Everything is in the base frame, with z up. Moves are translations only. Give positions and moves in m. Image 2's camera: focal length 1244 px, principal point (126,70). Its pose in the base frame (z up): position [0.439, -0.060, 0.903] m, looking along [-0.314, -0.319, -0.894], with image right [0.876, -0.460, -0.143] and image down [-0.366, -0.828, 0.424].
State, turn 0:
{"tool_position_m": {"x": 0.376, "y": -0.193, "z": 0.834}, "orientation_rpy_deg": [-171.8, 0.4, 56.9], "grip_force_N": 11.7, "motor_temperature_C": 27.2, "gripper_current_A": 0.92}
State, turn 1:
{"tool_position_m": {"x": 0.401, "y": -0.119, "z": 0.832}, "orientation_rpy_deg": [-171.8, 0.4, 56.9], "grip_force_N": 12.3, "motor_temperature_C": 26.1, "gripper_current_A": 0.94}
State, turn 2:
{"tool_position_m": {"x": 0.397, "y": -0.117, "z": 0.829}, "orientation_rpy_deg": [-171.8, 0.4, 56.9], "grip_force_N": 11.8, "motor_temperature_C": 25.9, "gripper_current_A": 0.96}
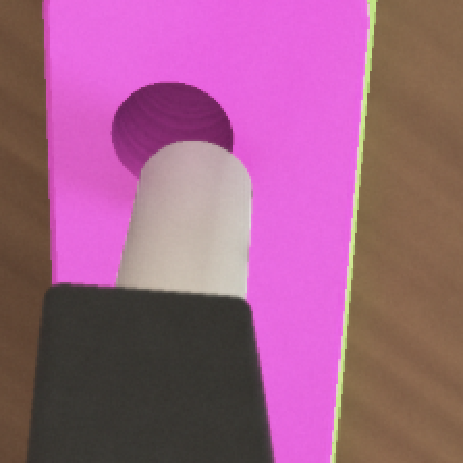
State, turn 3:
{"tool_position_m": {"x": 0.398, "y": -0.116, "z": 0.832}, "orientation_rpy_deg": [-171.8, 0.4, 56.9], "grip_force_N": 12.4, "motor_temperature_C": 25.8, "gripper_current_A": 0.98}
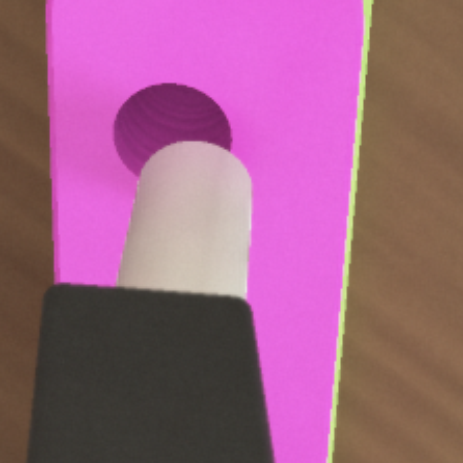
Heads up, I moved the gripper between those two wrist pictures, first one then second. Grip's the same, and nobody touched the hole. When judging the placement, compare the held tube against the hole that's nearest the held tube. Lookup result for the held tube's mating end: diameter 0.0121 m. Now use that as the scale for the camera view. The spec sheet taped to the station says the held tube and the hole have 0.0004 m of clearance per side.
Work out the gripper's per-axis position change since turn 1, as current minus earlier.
{"x": -0.003, "y": 0.003, "z": 0.000}
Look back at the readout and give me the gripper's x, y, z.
{"x": 0.398, "y": -0.116, "z": 0.832}
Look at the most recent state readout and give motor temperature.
25.8 C
